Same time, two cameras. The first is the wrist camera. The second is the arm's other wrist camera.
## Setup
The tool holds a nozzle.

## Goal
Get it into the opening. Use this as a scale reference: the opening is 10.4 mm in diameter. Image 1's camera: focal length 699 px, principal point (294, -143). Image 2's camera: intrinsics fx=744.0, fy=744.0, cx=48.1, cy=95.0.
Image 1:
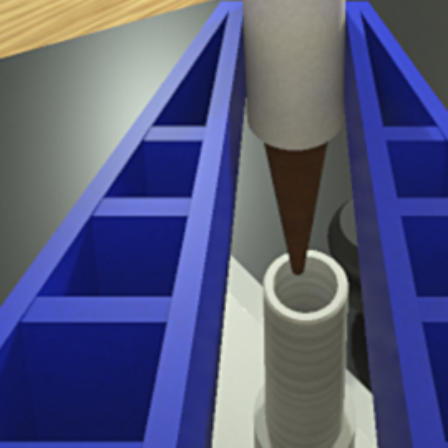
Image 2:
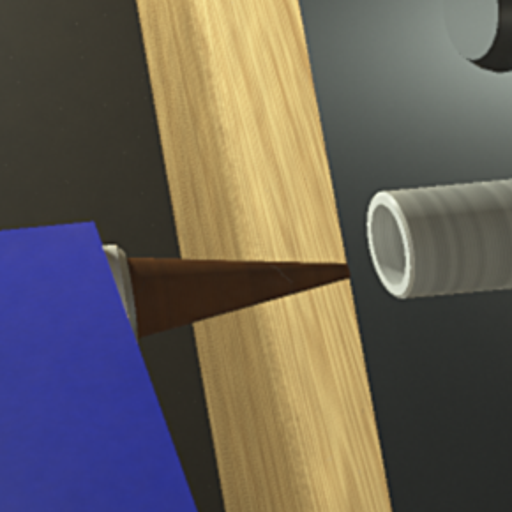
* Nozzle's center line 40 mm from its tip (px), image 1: (294, 41)
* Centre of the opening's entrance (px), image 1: (305, 283)
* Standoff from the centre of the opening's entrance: 6 mm
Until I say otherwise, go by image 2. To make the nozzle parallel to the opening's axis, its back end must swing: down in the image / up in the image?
Up
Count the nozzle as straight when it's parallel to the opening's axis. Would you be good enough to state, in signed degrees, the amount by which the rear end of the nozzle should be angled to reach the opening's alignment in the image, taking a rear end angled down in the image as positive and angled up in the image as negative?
-2°
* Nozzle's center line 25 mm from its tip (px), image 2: (148, 295)
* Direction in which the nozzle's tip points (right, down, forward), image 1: [0.01, 0.95, 0.33]
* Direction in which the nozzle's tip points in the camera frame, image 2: [0.99, -0.13, -0.01]
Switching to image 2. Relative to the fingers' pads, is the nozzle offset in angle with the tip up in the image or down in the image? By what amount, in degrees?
Up, 1°
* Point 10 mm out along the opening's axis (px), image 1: (305, 232)
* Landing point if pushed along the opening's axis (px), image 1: (297, 302)
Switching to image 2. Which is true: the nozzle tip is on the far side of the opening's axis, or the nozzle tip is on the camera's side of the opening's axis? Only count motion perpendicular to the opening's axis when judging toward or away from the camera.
Camera's side
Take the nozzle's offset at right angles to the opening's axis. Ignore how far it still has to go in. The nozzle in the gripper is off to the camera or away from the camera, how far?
To the camera, 2 mm.
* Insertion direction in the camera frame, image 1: [0.00, 0.96, 0.29]
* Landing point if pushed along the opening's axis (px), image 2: (398, 266)
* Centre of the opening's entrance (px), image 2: (387, 244)
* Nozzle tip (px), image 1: (297, 269)
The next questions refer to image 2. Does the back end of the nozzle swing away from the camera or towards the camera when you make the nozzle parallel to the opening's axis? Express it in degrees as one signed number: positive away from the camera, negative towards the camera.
1
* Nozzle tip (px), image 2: (347, 270)
